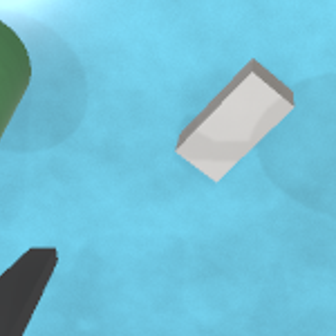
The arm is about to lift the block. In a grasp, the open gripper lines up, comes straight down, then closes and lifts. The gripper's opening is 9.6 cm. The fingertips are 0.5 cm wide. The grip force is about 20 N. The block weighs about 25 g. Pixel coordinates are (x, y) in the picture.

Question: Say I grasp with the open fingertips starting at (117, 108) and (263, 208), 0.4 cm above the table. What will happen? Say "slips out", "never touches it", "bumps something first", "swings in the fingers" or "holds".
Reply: never touches it
